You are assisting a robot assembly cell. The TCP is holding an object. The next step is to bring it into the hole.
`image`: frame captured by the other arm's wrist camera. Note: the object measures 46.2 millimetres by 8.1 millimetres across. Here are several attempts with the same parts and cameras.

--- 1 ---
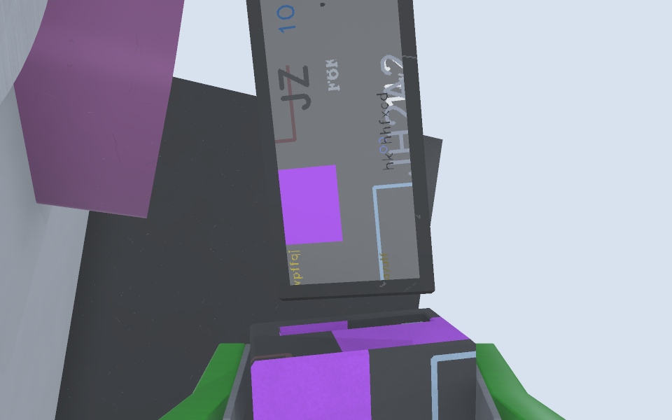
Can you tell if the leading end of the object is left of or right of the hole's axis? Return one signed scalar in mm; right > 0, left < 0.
0.5
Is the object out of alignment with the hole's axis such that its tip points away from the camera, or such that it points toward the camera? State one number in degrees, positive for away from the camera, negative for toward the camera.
1
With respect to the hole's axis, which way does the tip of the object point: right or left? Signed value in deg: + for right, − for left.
3
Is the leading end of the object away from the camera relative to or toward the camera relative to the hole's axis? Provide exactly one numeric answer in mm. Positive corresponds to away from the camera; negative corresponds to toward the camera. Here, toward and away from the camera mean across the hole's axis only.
-7.6
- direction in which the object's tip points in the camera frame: [0.09, 0.99, 0.10]
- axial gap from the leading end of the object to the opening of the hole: 11.1 mm

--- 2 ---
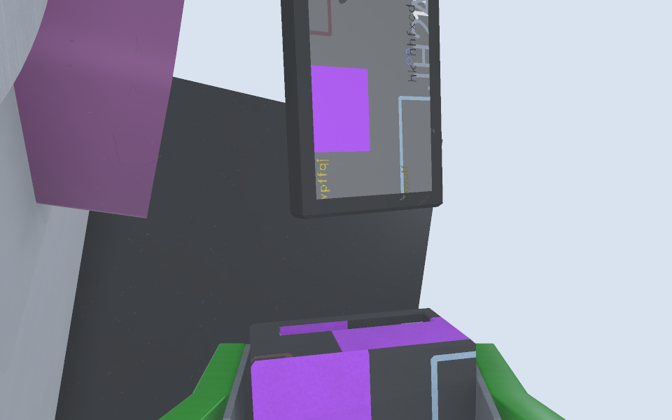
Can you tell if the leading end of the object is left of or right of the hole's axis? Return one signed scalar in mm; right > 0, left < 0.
5.5
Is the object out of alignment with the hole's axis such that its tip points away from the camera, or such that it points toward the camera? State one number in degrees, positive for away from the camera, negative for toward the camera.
0
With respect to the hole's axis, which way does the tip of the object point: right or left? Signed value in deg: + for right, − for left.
0
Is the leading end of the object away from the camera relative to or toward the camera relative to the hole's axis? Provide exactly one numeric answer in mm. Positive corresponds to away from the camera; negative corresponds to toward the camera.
-12.3
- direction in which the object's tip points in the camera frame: [0.04, 1.00, 0.09]
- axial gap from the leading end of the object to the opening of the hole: 36.3 mm

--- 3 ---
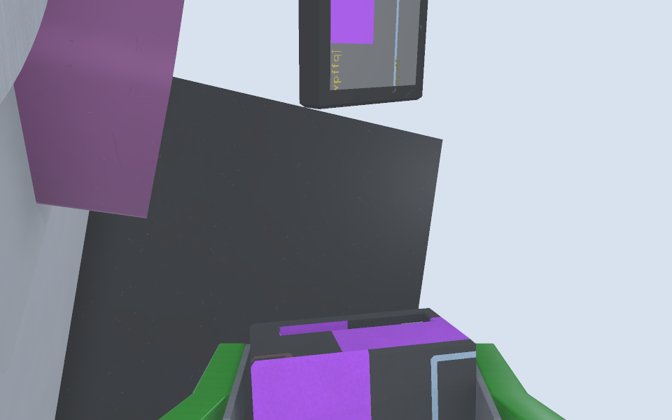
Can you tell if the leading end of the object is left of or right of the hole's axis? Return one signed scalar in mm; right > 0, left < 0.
5.4
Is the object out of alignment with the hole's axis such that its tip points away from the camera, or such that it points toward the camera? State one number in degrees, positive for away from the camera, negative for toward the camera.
12
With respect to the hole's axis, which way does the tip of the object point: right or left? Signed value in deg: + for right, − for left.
-3
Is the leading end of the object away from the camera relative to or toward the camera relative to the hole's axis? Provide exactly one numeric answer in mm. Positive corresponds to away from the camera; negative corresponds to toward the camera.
0.4
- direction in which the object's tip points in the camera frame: [-0.01, 0.95, 0.30]
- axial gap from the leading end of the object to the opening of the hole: 68.5 mm

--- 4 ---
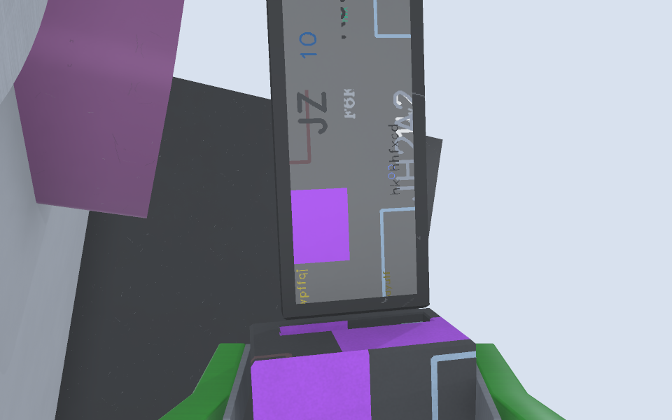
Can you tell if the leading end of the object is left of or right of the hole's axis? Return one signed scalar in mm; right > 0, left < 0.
0.0
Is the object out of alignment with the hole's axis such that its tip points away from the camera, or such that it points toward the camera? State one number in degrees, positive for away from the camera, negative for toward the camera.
0
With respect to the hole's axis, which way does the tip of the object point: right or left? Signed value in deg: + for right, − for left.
0
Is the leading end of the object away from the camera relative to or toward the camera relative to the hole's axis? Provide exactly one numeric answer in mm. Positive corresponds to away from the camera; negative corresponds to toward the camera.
0.0
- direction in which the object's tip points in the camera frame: [0.04, 1.00, 0.09]
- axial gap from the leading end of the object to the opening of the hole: 3.8 mm

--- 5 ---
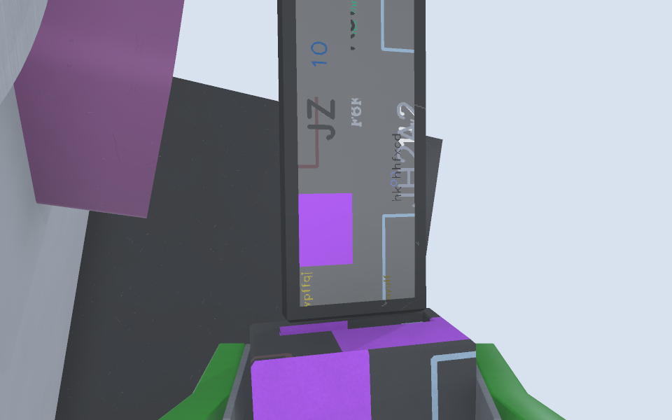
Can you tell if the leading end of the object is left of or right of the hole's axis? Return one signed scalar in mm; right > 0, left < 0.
-0.1
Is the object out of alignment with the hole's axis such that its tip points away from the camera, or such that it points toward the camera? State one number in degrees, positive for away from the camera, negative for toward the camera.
-2
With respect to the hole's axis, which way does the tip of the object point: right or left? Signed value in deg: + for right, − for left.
-2
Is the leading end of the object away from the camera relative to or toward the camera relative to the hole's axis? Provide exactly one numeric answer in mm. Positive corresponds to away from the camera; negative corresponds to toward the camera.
3.2
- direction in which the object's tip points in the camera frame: [0.01, 1.00, 0.05]
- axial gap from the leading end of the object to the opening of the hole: 1.8 mm

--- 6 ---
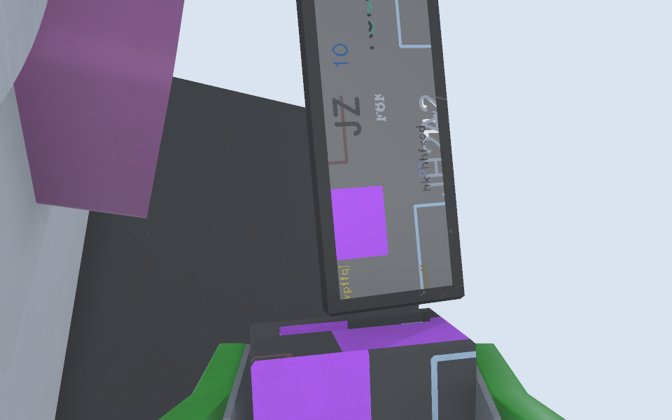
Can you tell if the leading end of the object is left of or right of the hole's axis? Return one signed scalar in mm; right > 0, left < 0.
12.6
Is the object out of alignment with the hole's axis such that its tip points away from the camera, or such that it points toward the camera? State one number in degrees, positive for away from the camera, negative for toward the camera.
-5
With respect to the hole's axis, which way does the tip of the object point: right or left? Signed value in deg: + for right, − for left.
3
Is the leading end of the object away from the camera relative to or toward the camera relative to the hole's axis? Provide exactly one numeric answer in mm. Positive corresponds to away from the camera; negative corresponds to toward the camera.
6.0
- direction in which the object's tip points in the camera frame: [0.09, 1.00, -0.01]
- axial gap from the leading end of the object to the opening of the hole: 3.5 mm

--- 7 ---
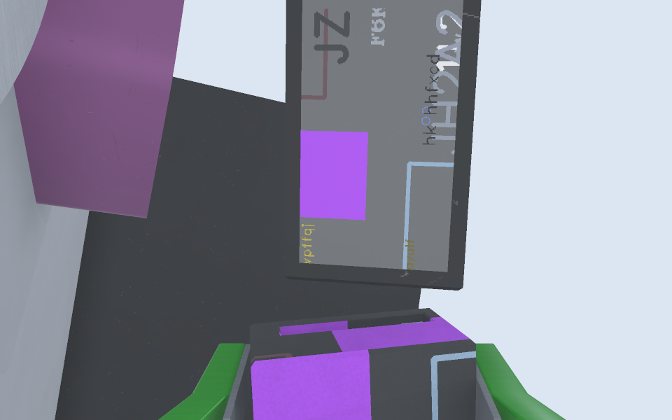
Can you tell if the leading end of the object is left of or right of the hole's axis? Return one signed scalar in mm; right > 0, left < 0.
5.2
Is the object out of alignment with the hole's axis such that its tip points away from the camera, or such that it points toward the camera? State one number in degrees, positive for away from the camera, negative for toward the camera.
4
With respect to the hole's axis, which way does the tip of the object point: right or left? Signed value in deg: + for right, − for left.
-4
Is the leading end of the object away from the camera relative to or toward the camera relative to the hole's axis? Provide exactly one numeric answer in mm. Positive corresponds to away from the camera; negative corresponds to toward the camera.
-24.2
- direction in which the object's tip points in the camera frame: [-0.02, 0.99, 0.16]
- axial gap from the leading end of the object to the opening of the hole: 18.8 mm

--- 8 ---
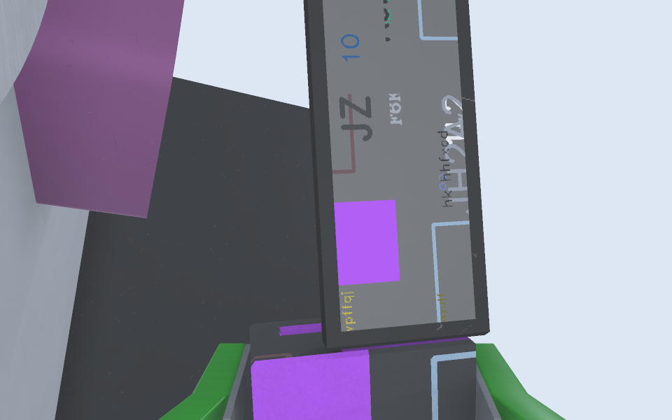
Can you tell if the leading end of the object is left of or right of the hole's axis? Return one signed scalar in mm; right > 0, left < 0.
14.8
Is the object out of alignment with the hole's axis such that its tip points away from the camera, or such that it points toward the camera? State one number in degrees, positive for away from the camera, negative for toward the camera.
-7
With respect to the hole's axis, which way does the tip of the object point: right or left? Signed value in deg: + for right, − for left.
2
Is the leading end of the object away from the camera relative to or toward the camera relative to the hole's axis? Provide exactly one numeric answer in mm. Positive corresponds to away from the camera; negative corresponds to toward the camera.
-18.2
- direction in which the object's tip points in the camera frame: [0.06, 1.00, -0.03]
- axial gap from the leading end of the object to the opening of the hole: 0.6 mm
